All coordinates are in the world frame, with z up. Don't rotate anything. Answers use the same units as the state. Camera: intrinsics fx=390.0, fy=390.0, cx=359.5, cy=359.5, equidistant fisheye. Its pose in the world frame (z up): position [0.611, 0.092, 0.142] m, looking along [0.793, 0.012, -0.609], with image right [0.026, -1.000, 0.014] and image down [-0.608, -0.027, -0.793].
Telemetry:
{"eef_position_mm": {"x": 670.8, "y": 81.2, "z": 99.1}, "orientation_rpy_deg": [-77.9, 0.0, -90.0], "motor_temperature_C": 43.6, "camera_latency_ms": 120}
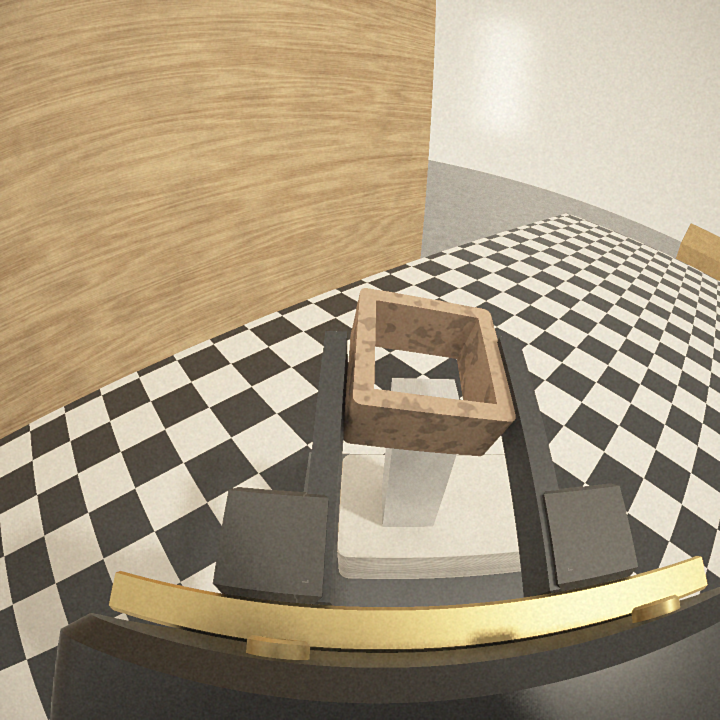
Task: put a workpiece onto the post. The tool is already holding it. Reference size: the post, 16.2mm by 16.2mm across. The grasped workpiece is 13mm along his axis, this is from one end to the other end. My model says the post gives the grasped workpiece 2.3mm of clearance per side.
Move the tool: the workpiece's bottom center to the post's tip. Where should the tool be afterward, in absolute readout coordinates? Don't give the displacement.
{"x": 681.1, "y": 76.0, "z": 86.9}
